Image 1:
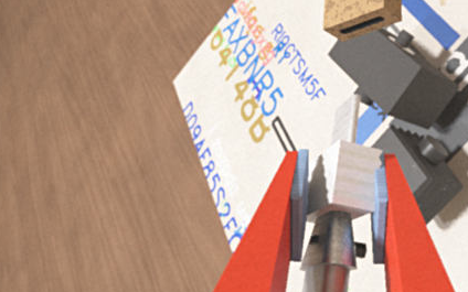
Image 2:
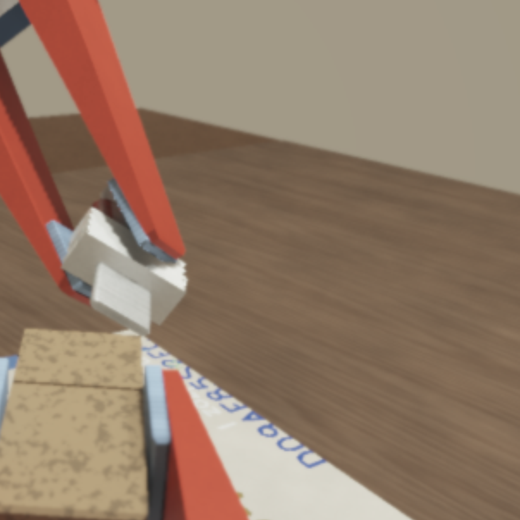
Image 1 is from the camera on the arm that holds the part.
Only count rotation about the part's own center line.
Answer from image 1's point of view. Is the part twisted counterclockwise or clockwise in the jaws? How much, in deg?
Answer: clockwise, 21 degrees
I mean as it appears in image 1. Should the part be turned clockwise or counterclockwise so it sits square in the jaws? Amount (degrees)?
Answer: counterclockwise, 21 degrees
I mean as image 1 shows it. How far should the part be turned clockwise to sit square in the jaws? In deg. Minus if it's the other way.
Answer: -21
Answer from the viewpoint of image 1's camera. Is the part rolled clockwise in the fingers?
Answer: yes
